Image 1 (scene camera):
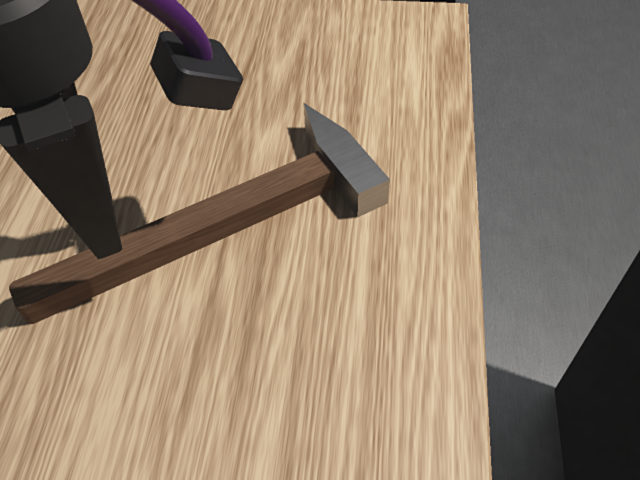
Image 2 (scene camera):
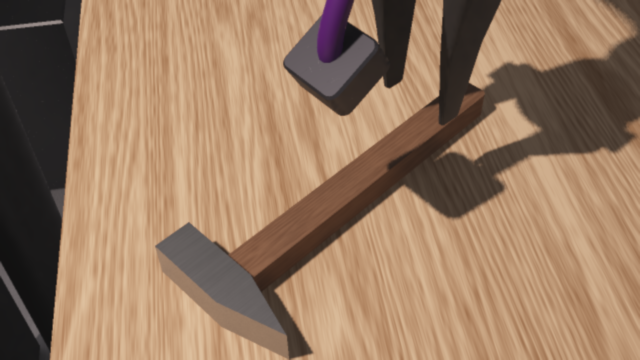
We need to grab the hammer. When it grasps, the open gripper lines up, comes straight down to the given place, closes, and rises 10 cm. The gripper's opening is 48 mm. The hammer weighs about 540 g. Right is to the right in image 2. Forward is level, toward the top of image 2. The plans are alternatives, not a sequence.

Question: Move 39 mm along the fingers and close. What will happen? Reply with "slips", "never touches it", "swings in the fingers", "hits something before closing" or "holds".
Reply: swings in the fingers

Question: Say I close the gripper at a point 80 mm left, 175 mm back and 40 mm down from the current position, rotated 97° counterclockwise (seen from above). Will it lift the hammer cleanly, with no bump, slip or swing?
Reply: No.
